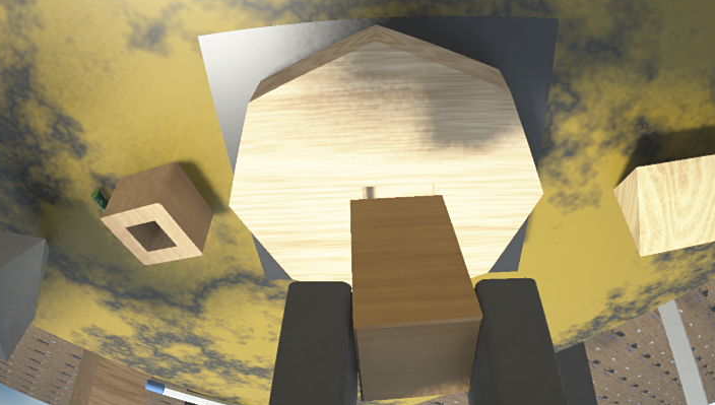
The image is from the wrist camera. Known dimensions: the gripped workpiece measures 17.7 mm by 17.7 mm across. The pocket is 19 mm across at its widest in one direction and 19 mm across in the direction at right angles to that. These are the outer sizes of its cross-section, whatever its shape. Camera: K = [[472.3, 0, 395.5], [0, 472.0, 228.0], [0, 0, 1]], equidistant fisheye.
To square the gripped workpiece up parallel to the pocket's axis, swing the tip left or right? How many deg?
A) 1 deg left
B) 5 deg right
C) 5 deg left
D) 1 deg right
B
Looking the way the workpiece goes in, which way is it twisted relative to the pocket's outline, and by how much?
Clockwise, 2°
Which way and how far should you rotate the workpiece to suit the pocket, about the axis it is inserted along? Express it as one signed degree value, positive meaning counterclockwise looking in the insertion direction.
+2°
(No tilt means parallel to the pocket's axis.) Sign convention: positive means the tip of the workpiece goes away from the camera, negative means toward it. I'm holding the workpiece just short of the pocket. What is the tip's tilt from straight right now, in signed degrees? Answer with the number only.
7
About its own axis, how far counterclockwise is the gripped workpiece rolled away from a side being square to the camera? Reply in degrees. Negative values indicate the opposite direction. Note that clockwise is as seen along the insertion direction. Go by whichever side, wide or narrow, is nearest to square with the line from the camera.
-7
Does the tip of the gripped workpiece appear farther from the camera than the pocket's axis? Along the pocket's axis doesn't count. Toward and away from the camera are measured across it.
no
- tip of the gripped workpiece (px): (396, 234)
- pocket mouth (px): (400, 213)
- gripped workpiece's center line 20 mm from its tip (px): (407, 302)
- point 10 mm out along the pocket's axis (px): (401, 237)
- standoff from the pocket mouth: 33.7 mm
